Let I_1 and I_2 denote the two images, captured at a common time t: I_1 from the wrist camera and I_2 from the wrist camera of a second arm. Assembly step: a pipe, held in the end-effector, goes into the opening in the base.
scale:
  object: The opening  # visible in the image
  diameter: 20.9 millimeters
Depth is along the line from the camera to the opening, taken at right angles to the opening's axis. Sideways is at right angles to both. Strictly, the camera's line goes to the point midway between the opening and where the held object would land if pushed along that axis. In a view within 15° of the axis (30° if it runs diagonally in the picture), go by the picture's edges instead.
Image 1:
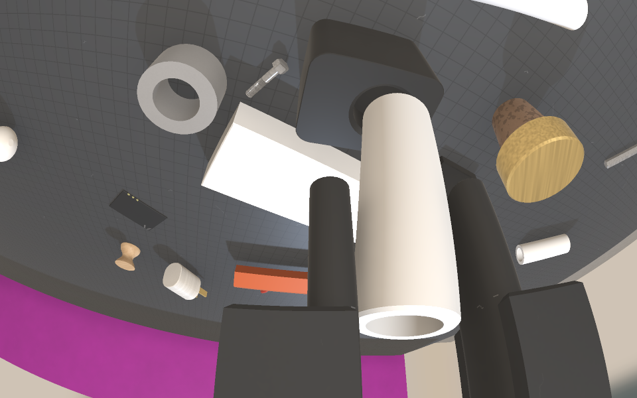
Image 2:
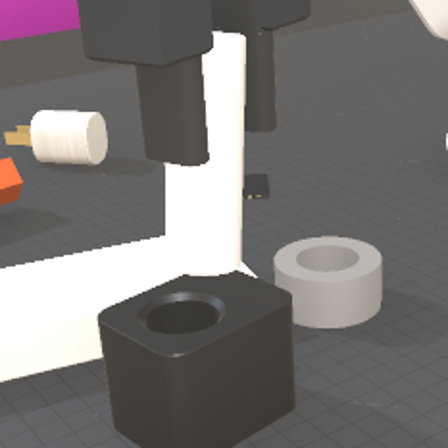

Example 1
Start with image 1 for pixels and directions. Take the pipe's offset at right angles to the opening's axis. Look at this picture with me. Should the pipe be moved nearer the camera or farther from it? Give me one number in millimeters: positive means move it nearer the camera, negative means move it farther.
-8 mm
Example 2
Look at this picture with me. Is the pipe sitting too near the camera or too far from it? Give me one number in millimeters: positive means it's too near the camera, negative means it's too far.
+8 mm
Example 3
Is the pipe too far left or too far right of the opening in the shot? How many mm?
Right, 3 mm
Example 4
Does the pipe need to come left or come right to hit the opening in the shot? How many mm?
Left, 3 mm
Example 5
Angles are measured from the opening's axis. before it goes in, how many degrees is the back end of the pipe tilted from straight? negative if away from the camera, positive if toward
+3°
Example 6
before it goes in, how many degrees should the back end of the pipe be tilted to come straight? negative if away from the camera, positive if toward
-3°
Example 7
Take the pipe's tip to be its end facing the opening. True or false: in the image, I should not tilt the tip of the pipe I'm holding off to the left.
False
